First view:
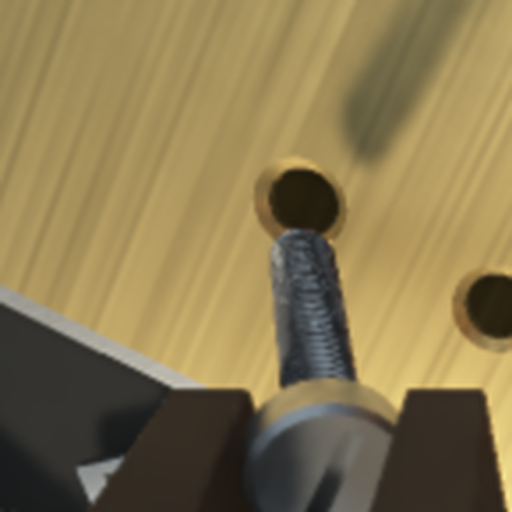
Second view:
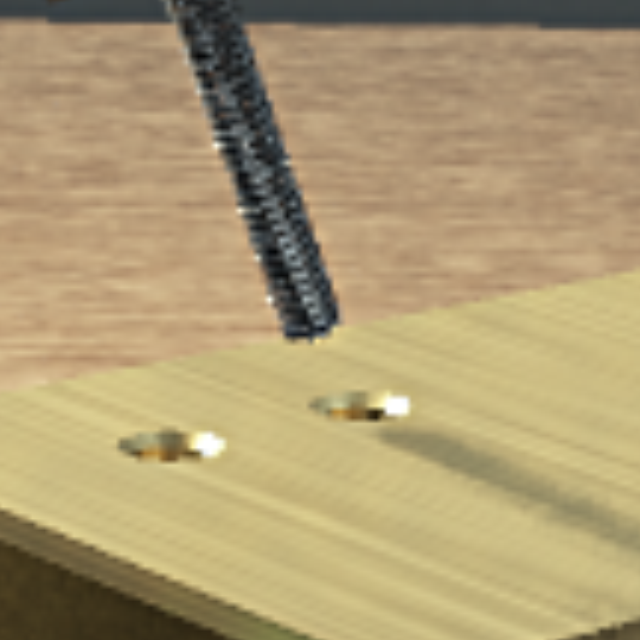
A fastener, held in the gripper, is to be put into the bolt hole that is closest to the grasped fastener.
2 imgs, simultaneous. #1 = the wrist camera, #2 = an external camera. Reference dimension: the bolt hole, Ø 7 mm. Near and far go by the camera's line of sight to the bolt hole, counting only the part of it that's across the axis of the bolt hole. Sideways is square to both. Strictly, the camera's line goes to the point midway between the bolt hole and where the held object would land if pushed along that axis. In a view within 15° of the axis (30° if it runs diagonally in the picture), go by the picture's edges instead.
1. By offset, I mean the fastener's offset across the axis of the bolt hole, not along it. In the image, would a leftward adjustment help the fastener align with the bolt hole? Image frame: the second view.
No
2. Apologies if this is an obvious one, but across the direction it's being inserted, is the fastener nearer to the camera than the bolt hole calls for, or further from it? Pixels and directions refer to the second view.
nearer
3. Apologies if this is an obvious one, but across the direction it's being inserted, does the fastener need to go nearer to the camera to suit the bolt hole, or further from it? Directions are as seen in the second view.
further
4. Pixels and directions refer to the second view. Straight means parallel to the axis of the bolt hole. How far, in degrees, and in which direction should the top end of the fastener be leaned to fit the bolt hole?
16° to the right
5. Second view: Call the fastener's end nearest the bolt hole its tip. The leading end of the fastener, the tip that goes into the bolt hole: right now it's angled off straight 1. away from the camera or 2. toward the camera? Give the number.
1
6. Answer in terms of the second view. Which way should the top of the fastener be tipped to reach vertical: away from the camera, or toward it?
away
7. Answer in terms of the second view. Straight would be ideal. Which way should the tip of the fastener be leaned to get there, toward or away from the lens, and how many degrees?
Toward the lens, 15°
